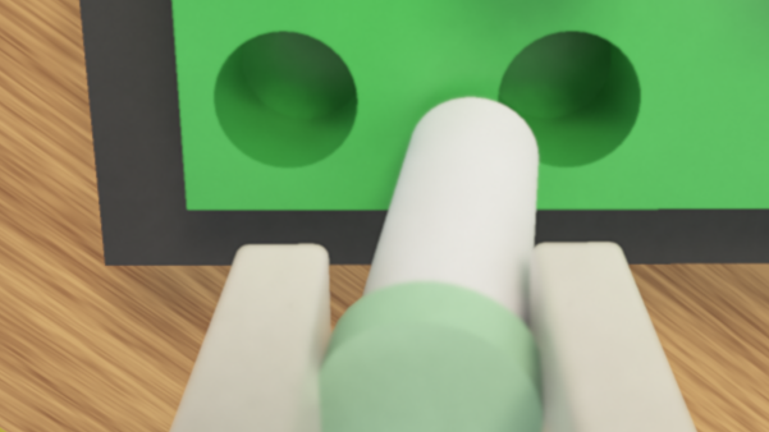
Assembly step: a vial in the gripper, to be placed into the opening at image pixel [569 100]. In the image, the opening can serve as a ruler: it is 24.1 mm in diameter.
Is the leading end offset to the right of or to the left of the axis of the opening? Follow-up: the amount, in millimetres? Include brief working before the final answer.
Leading end at (473, 153), opening at (569, 100)
Gap along the axis ≈ 3.7 mm
Pushed straight in, it lands at (472, 145)
Its miss has a component of 105.5 px left
Scale that way ≈ 5.95 px/mm
Offset = 105.5 / 5.95 = 17.7 mm
Answer: left, 17.7 mm

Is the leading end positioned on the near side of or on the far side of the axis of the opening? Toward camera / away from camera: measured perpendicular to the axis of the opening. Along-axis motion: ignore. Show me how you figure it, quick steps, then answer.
Leading end at (473, 153), opening at (569, 100)
Gap along the axis ≈ 3.7 mm
Pushed straight in, it lands at (472, 145)
Its miss has a component of 15.6 px to the far side
Scale that way ≈ 5.6 px/mm
Offset = 15.6 / 5.6 = 2.8 mm
Answer: far side

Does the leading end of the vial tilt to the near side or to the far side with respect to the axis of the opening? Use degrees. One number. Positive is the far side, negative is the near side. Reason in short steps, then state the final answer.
Leading end at (473, 153)
50 mm back along its center line: (437, 352)
If it were straight, that would be at (496, 303)
The difference has a component of 35.2 px to the far side
At about 7.59 px/mm, that's 35.2 / 7.59 = 4.6 mm
Its back end leans asin(4.6 / 50) = 5° that way, so its leading end points to the near side
Answer: -5
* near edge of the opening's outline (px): (550, 33)
